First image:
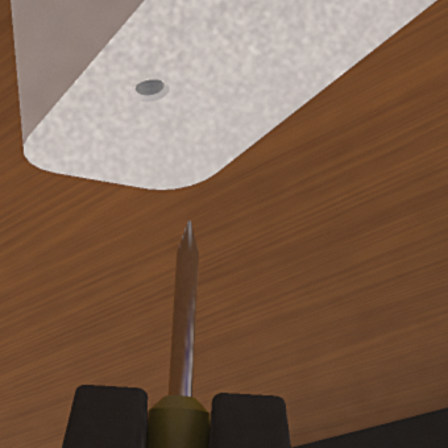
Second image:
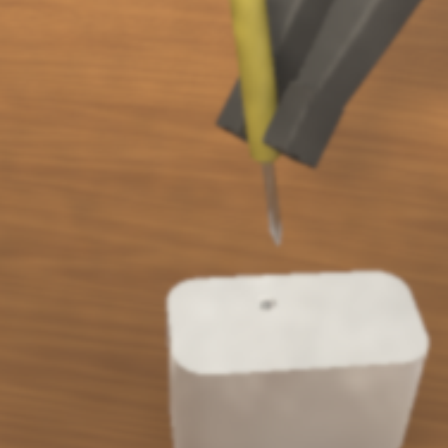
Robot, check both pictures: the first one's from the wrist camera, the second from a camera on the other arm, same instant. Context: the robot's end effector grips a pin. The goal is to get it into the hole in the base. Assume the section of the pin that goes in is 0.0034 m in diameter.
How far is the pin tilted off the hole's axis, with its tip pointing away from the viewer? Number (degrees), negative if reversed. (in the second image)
-6

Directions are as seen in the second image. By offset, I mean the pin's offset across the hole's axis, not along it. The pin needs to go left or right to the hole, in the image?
Left

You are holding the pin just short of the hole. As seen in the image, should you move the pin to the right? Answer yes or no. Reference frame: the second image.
No

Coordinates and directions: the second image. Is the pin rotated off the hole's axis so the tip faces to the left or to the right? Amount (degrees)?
Right, 11°

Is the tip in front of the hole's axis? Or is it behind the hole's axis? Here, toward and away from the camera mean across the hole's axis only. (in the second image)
In front

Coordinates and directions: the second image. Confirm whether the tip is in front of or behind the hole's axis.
In front
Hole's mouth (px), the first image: (150, 90)
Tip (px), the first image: (189, 221)
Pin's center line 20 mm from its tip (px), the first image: (182, 352)
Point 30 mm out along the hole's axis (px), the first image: (177, 263)
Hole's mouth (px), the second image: (266, 303)
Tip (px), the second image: (278, 245)
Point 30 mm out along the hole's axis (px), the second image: (273, 221)
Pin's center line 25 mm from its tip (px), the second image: (268, 165)
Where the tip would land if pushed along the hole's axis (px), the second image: (272, 308)
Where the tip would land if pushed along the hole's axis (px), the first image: (167, 89)
